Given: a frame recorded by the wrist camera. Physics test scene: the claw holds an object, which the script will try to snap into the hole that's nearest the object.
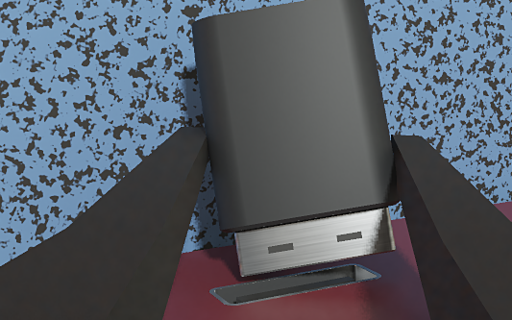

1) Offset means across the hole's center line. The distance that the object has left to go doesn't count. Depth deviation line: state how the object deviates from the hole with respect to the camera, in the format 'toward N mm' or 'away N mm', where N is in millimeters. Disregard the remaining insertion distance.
away 2.4 mm
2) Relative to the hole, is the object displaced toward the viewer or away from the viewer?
Away from the viewer
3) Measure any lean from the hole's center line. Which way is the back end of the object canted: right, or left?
It's canted left.
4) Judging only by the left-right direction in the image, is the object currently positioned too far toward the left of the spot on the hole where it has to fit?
No
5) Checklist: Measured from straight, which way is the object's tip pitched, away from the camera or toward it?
The tip is pitched 14.1° toward the camera.
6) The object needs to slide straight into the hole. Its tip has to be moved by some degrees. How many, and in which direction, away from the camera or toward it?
14.1 degrees, away from the camera.
